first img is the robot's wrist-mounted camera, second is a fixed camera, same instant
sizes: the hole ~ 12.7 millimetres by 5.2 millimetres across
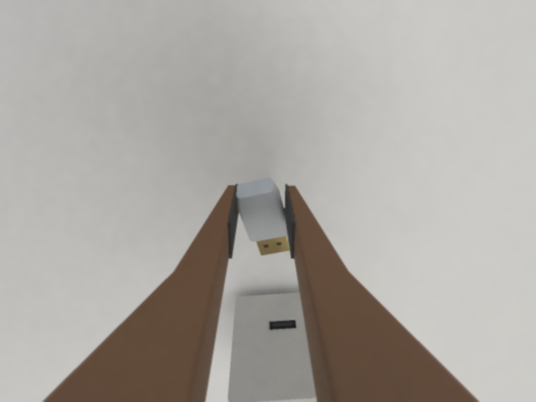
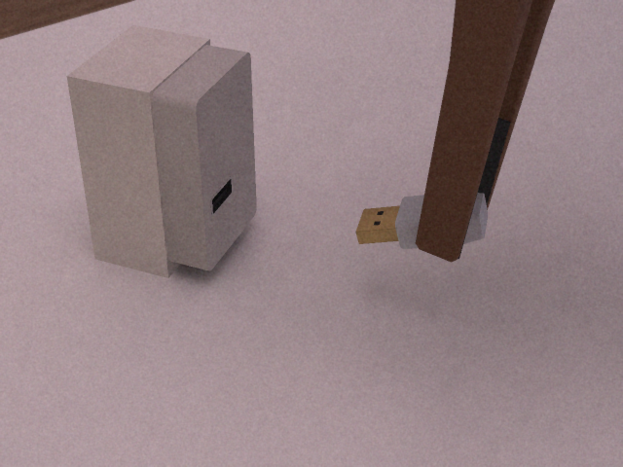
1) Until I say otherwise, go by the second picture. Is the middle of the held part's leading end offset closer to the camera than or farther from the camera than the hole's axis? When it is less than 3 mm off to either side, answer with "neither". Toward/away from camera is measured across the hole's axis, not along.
neither
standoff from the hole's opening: 43.6 mm
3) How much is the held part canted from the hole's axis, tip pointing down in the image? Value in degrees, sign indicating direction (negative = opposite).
17
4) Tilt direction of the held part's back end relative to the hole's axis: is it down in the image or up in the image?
up
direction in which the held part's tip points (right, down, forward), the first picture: [0.21, 0.70, 0.68]
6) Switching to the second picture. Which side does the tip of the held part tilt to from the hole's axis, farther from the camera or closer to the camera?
farther
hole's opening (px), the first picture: [282, 324]
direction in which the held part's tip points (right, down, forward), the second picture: [-0.94, 0.08, 0.33]
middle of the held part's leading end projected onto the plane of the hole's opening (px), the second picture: [223, 194]
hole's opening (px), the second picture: [222, 196]
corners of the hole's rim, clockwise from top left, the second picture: [230, 177], [231, 192], [212, 214], [211, 199]
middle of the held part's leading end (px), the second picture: [361, 226]
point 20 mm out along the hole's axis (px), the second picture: [283, 210]
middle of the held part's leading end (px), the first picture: [274, 249]
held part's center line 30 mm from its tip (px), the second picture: [465, 217]
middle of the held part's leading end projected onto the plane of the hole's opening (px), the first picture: [280, 324]
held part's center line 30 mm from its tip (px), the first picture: [258, 198]
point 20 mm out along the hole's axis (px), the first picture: [280, 292]
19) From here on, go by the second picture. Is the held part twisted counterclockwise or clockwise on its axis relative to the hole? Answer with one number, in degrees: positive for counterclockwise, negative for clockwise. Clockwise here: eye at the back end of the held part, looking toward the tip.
0
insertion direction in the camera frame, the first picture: [0.07, 0.88, 0.48]
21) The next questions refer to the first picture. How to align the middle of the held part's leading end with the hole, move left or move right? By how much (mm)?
right, 1.0 mm
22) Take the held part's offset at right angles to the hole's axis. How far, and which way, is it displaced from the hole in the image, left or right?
1.0 mm left
